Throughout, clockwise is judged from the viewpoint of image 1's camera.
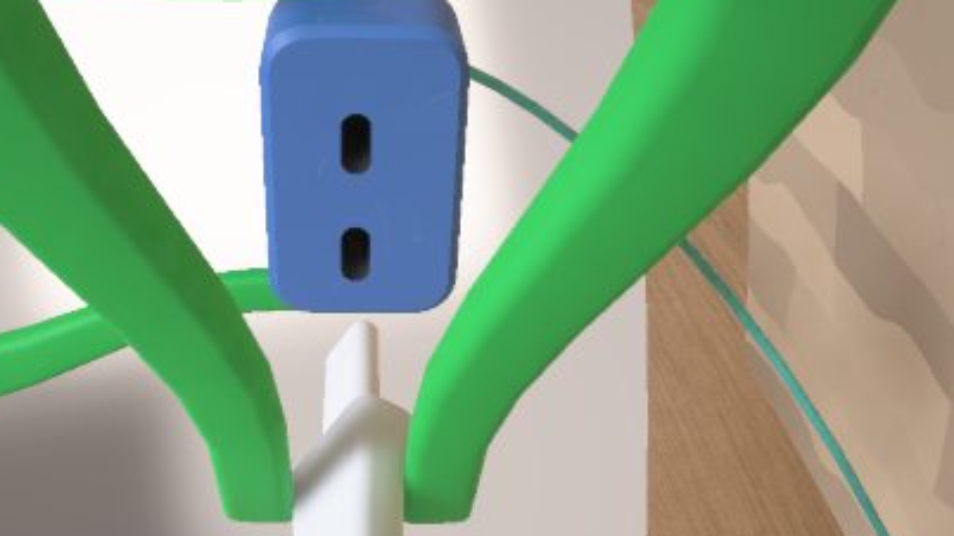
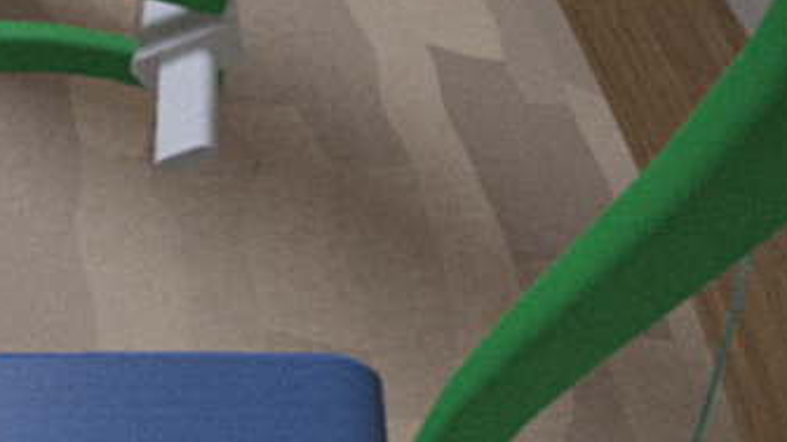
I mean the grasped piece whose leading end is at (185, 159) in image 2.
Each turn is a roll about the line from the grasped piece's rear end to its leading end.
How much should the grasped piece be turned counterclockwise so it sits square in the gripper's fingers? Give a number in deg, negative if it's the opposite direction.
31
